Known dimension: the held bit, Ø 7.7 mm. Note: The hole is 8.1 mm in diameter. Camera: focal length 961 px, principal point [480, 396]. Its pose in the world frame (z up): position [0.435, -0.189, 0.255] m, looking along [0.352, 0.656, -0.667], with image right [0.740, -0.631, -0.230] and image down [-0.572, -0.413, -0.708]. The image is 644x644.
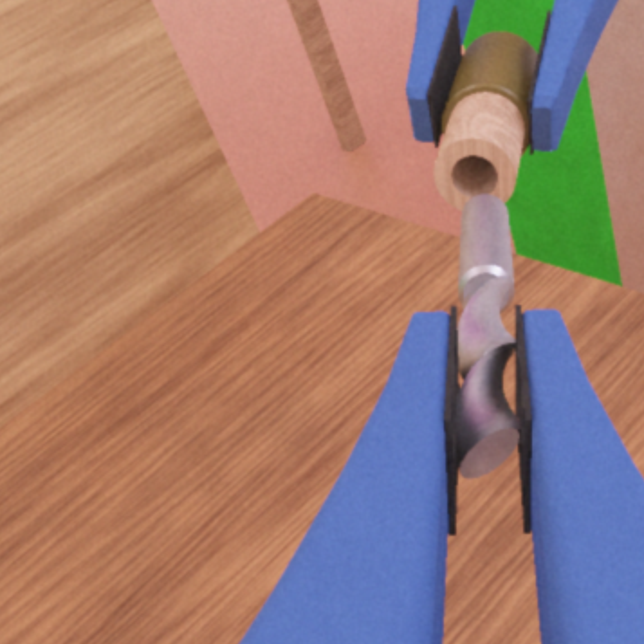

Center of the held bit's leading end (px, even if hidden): [484, 215]
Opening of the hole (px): [474, 177]
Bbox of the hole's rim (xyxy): [451, 155, 497, 197]
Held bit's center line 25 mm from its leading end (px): [485, 272]
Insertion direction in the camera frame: [0.11, -0.64, 0.76]
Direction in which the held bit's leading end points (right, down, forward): [0.00, -0.49, 0.87]
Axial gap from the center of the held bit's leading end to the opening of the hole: 11 mm
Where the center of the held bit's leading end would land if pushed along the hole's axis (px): [491, 184]

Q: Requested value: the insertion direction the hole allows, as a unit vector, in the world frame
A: [0.72, 0.69, -0.08]

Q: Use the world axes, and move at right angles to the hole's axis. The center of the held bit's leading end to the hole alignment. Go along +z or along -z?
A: +z

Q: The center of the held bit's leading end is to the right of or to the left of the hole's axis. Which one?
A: Right

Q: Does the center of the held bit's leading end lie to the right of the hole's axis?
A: Yes

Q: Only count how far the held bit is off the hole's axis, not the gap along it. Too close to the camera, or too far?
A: Too far.

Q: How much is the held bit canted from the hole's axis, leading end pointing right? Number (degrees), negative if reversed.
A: -4

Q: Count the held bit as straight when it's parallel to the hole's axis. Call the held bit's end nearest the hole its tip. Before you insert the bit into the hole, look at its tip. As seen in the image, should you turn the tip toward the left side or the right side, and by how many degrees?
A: The right side, 4 degrees

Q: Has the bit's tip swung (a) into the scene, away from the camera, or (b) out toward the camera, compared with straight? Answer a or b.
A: a

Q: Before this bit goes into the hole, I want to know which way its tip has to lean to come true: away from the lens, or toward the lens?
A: Toward the lens

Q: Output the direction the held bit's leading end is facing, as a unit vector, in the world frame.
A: [0.59, 0.78, -0.23]

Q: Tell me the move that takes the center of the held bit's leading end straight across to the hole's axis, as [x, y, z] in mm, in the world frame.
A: [-1.7, 2.0, 1.9]
